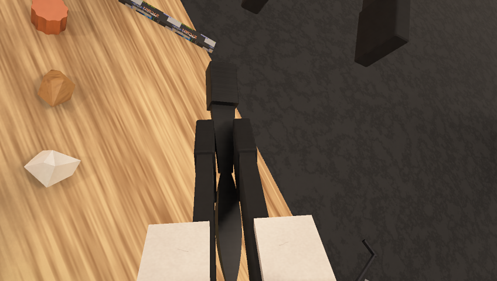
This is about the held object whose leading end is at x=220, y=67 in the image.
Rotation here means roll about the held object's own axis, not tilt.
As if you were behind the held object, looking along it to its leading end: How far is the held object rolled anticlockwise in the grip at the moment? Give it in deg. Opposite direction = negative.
-15.1
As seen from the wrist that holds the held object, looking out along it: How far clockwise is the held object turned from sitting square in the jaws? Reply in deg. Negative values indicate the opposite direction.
15.1
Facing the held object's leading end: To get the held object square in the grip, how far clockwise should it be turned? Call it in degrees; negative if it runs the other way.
15.1
